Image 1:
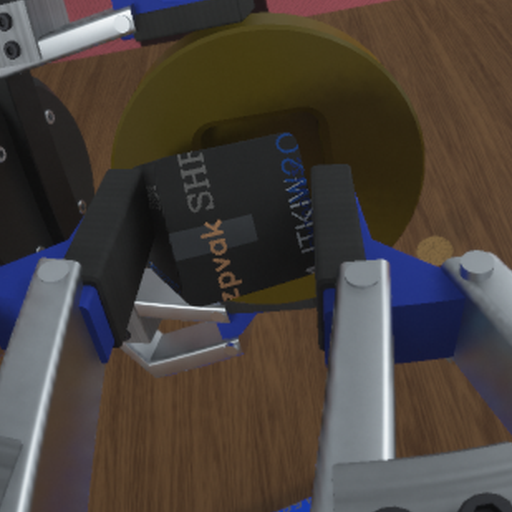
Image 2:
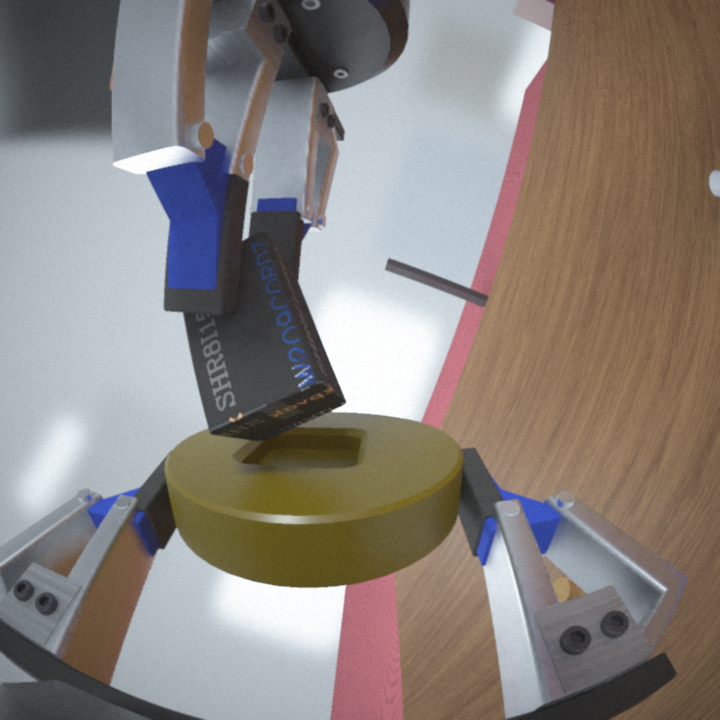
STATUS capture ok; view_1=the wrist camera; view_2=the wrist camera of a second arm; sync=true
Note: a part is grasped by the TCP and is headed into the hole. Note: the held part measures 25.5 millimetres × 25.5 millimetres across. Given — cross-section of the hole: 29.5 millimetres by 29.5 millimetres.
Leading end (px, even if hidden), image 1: (193, 211)
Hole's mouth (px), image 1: (267, 176)
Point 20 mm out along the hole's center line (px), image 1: (272, 217)
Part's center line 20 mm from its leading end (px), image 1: (214, 214)
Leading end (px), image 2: (284, 417)
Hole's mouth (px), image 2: (305, 444)
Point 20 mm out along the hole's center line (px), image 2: (301, 371)
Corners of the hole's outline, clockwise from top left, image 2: (234, 459), (270, 427), (362, 429), (354, 465)
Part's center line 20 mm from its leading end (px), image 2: (258, 339)
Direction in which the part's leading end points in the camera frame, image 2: [0.38, 0.87, -0.32]
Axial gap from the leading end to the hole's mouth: 1.19 cm
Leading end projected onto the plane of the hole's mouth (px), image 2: (288, 468)
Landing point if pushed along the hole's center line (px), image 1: (196, 187)

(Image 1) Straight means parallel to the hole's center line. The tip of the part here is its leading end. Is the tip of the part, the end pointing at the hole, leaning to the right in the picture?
No

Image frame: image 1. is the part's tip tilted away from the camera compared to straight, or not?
yes

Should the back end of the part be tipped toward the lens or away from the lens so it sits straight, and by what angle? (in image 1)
Away from the lens, 29°

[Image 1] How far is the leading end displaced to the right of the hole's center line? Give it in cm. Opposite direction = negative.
-1.75

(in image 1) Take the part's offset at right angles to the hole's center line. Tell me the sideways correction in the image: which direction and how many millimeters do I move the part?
Right, 17.5 mm

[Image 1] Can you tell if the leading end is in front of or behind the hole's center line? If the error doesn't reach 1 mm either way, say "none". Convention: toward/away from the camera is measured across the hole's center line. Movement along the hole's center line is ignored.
Behind

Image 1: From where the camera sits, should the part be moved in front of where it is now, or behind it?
in front

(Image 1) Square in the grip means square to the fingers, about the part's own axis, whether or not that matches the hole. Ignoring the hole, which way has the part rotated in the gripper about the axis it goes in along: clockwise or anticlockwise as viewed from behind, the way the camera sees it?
anticlockwise

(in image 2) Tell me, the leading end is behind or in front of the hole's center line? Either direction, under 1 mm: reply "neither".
In front

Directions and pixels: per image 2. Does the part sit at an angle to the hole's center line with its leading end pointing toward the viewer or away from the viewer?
Toward

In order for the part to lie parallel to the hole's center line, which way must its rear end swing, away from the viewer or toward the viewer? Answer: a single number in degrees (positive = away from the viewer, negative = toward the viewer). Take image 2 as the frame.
-28
